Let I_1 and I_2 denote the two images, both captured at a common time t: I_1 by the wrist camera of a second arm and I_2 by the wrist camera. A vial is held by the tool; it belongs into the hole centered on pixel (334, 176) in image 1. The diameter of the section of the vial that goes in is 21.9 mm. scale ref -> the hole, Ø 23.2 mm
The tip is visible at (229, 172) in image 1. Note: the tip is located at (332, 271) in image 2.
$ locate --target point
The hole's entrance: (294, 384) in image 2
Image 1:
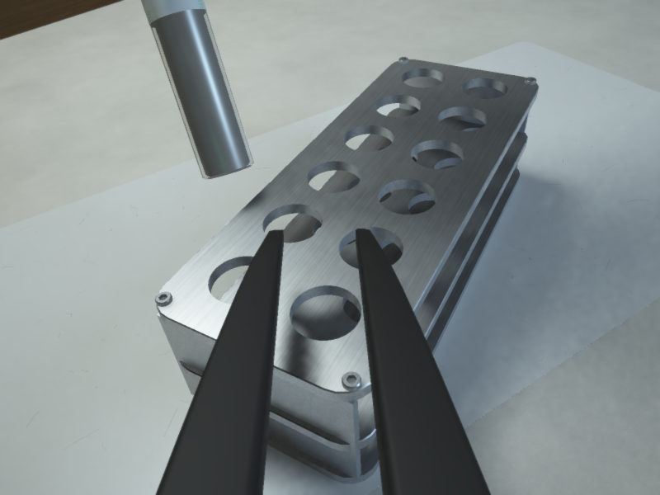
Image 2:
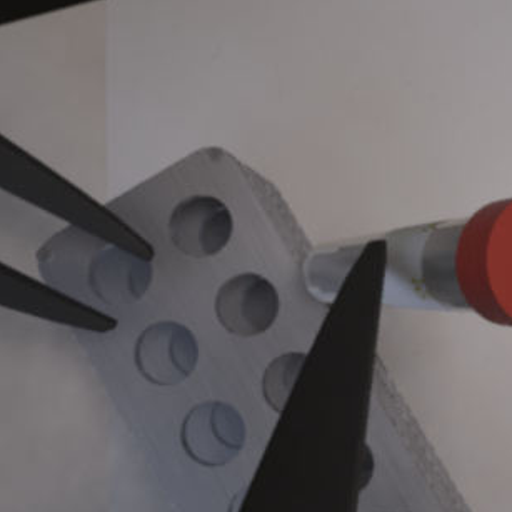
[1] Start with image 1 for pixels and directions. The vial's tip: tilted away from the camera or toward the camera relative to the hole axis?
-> toward
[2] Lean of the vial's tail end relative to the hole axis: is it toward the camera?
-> no
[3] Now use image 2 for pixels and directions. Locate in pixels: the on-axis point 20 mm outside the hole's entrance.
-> (279, 391)
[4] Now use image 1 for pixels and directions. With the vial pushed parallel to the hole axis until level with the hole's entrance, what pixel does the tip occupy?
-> (233, 190)
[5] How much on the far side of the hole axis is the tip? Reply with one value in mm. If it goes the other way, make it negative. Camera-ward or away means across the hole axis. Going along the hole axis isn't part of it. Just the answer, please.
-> 0
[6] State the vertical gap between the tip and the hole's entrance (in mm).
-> 9 mm
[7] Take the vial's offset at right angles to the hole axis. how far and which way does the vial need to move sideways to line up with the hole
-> 43 mm right
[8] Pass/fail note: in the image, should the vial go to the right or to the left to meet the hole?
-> To the right
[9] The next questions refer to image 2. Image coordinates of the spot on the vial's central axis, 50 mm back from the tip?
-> (392, 268)
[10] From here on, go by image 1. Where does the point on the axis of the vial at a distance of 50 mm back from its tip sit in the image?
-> (187, 45)
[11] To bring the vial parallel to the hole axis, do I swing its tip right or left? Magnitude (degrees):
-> left, 9°
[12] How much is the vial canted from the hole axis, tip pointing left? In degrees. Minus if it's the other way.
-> -9
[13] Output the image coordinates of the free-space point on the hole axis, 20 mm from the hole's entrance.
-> (331, 135)
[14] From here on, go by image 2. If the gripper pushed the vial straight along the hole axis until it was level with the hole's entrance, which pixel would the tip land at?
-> (337, 273)
